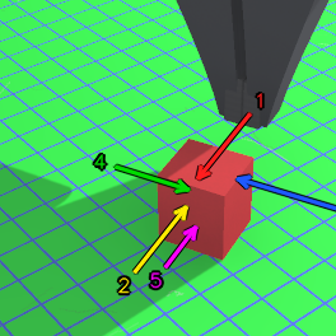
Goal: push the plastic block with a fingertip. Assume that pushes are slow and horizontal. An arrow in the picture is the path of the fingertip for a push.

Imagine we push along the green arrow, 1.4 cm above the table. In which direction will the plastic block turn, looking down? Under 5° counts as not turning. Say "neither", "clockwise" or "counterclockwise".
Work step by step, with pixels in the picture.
The push goes from (116, 167) to (187, 189).
In the picture, it goes mostly right.
The center of mass is at (205, 198).
The push's line passes through the center of mass.
Pushing right, through the center of mass, slides it with almost no turn.
Answer: neither
